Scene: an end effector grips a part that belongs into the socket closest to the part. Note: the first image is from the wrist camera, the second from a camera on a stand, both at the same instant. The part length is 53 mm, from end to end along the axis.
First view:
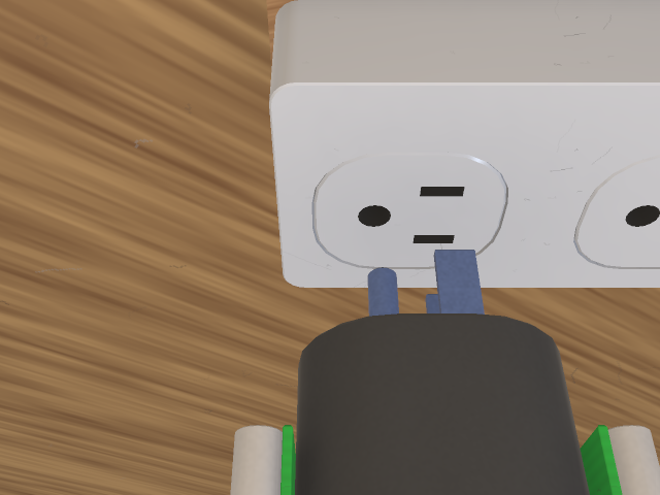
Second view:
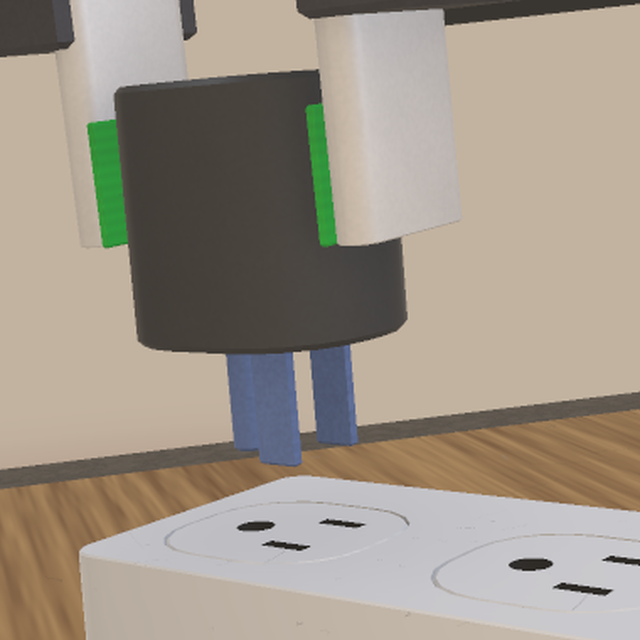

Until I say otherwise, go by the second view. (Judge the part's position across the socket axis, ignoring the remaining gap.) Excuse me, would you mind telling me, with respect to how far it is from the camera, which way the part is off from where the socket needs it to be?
Too near the camera
